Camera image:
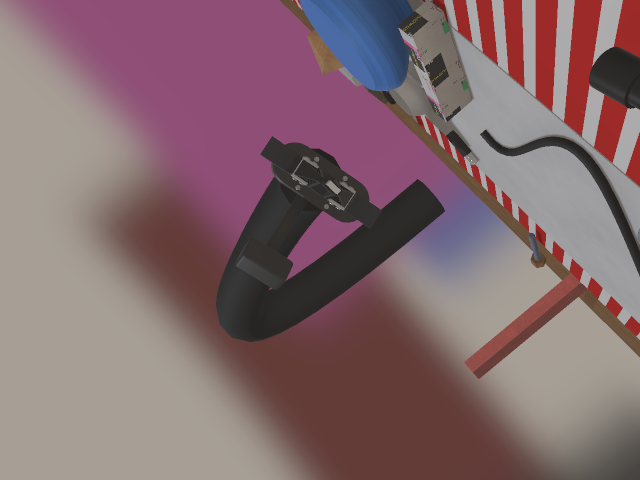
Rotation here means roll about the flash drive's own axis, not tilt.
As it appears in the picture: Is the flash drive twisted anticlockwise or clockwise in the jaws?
clockwise

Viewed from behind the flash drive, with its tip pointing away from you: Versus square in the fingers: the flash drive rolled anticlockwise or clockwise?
anticlockwise
